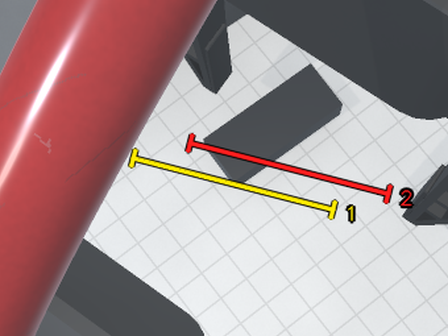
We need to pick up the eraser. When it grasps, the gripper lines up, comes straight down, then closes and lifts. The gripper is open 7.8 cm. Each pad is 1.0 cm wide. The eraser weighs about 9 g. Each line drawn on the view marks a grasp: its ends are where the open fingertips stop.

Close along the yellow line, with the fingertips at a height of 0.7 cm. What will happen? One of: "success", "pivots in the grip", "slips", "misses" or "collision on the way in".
slips
